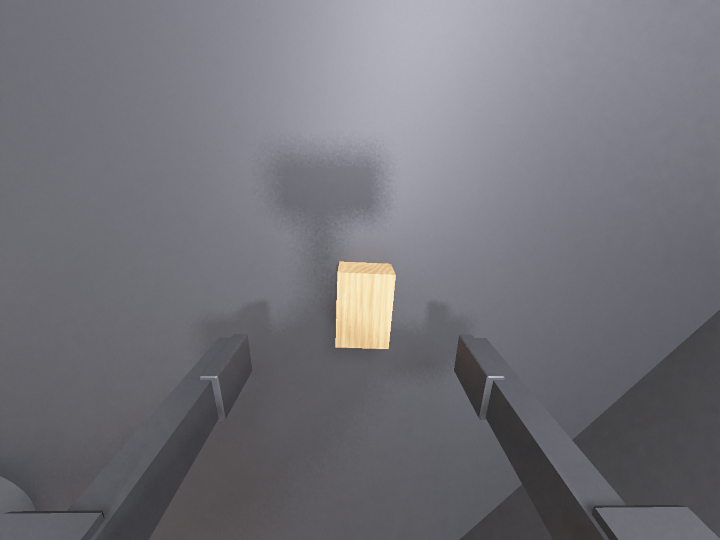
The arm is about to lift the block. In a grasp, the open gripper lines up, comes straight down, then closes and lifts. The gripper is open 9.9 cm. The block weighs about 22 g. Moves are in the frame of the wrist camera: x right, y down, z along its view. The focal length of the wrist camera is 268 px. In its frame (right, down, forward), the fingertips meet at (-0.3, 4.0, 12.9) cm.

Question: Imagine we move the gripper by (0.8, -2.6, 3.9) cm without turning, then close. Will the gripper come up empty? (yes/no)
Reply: no

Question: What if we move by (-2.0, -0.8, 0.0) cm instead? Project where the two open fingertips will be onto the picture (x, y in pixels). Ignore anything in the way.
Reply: (208, 336) and (414, 336)

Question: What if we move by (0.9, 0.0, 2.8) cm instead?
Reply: (285, 338) and (453, 338)

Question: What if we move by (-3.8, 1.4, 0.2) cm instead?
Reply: (173, 379) and (376, 379)

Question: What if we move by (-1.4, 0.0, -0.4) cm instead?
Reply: (217, 355) and (429, 355)

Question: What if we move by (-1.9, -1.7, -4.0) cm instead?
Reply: (145, 337) and (442, 338)

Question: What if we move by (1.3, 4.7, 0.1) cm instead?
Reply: (278, 449) and (482, 448)

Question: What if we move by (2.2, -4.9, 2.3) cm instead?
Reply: (306, 253) and (480, 254)

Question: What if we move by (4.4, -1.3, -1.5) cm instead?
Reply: (340, 333) and (572, 334)
